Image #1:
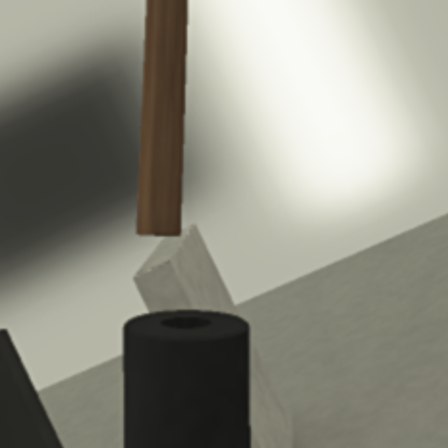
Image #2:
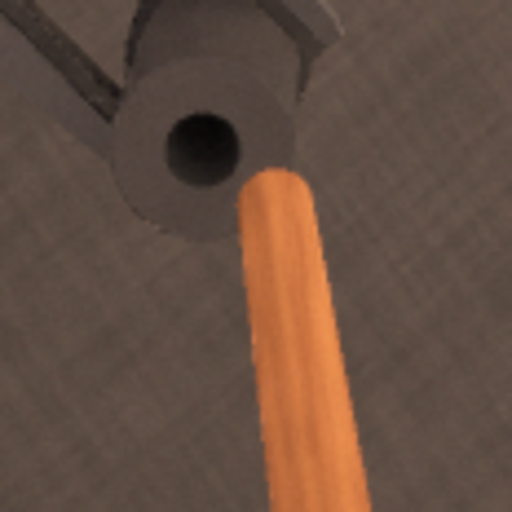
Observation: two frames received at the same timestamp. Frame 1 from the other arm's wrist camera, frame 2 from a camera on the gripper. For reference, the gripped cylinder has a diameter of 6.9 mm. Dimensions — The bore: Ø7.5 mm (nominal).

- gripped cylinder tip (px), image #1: [158, 235]
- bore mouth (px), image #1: [186, 322]
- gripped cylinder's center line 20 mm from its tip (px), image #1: [163, 108]
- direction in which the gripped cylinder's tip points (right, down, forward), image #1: [-0.03, 0.98, -0.22]
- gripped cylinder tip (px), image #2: [274, 204]
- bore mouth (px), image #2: [202, 150]
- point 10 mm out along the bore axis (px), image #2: [197, 183]
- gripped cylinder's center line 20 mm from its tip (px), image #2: [291, 318]
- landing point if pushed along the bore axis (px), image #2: [276, 163]
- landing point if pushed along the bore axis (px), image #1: [158, 313]
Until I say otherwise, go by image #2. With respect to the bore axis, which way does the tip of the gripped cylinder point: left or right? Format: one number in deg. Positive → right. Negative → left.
-6
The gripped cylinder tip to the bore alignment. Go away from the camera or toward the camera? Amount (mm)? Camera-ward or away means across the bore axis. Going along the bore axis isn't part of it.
0.5 mm toward
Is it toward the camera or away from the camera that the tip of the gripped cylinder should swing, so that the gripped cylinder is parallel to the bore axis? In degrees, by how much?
8° away
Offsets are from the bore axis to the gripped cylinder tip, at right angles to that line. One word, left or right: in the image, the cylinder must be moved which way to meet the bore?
left
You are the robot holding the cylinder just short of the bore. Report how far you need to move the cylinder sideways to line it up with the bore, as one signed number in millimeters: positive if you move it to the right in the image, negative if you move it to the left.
-7.4 mm
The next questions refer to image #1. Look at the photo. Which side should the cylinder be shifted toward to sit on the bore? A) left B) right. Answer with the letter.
B
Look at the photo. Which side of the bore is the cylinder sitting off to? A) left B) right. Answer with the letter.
A
